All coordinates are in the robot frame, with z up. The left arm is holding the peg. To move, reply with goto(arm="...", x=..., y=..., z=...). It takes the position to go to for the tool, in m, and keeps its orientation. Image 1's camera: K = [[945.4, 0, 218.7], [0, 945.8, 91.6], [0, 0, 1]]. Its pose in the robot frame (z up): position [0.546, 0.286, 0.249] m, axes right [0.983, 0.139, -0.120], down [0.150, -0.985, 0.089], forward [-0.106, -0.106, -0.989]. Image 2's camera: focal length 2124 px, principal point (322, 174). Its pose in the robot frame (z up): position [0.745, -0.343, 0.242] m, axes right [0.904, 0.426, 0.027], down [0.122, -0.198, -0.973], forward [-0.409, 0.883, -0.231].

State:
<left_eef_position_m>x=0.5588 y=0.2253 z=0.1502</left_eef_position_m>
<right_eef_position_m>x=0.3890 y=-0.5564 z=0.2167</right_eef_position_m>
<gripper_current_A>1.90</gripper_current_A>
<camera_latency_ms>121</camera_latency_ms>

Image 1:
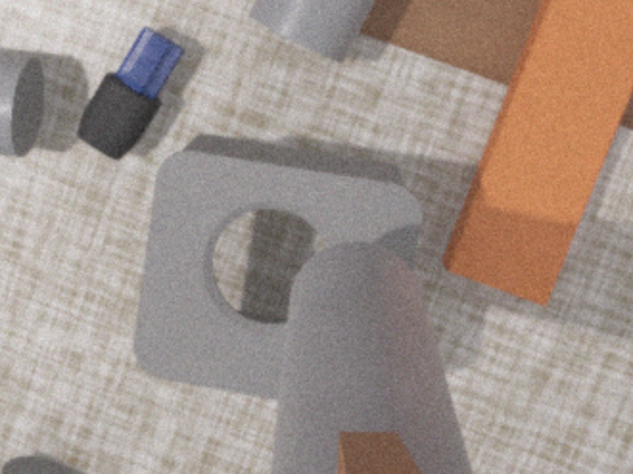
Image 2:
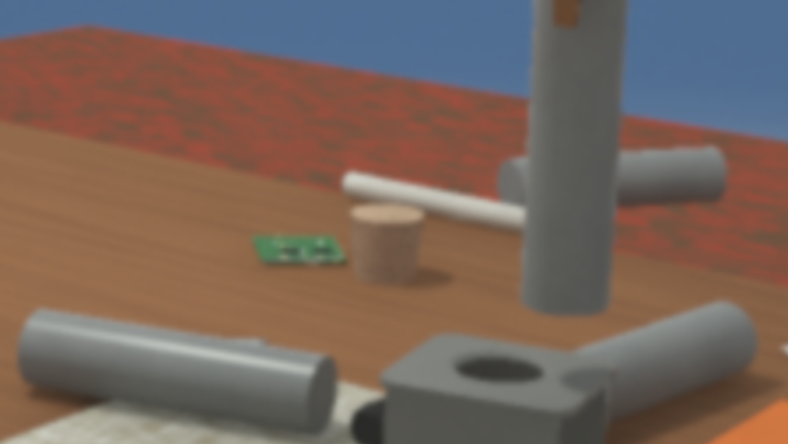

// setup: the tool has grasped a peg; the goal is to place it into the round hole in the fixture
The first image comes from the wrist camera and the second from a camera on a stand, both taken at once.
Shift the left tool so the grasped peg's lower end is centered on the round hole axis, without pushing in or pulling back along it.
goto(arm="left", x=0.5404, y=0.2233, z=0.1502)
